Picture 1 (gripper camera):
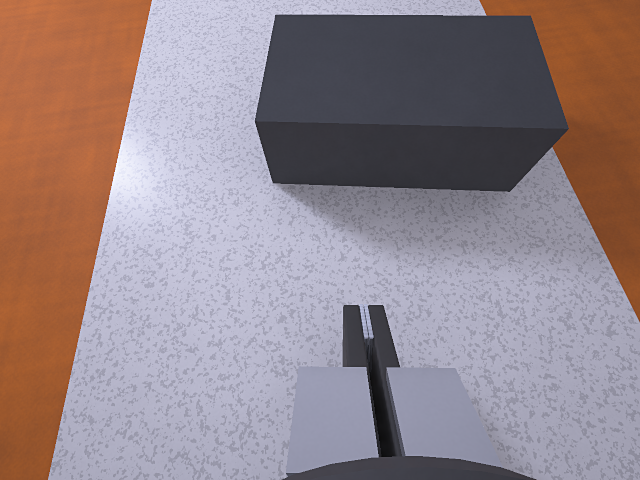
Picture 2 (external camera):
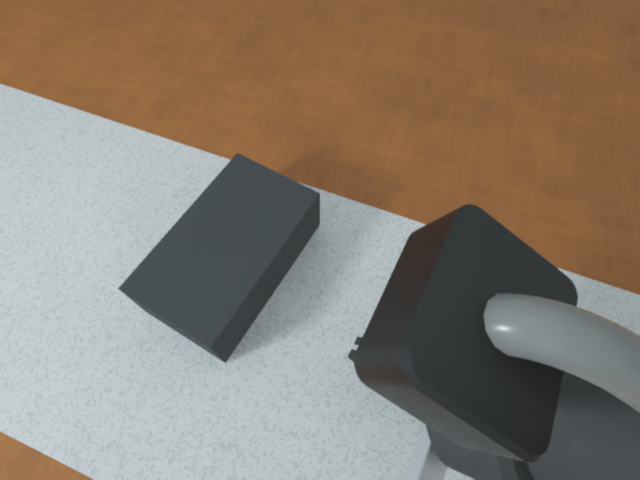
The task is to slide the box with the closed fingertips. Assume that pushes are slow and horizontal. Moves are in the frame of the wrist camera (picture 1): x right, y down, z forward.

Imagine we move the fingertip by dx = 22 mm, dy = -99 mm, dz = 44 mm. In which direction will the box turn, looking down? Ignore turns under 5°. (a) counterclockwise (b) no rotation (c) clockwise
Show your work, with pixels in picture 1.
The push goes from (362, 333) to (397, 88).
In picture 1, it goes mostly up.
The center of mass is at (394, 104). Projected to the push's height, it's at (392, 115).
The push's line passes through the center of mass.
Pushing up, through the center of mass, slides it with almost no turn.
Answer: b

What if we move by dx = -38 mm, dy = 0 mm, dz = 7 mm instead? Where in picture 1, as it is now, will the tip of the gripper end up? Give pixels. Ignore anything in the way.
(249, 327)

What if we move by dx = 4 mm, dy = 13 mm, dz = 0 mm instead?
(373, 374)

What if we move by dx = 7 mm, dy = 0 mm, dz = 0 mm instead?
(382, 333)

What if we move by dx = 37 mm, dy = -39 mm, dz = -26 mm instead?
(531, 203)
